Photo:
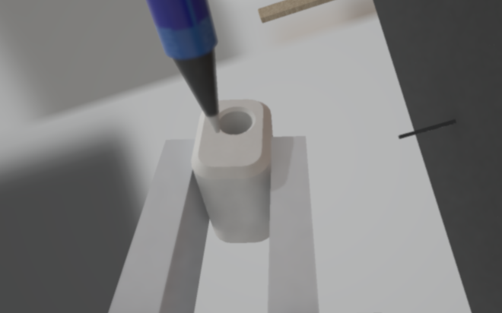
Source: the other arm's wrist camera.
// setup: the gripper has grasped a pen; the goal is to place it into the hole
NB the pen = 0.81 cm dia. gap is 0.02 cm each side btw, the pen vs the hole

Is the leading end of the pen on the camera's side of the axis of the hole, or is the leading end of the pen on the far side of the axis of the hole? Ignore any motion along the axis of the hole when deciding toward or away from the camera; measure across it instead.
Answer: Camera's side

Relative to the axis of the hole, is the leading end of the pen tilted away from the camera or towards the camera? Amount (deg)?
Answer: Towards, 7°

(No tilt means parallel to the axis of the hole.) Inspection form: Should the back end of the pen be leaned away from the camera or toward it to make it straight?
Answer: The back end should be leaned 7° toward the camera.

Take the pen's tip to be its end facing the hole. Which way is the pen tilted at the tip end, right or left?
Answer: Right

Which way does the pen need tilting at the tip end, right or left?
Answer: Left
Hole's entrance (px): x=235, y=120
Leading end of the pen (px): x=217, y=131
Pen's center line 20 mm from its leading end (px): x=185, y=26
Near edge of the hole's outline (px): x=237, y=132
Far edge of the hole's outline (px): x=232, y=109
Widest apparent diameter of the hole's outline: 34 px
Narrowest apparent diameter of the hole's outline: 23 px
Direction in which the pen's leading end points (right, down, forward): [0.11, 0.73, 0.68]
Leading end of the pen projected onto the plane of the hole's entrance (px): x=230, y=185
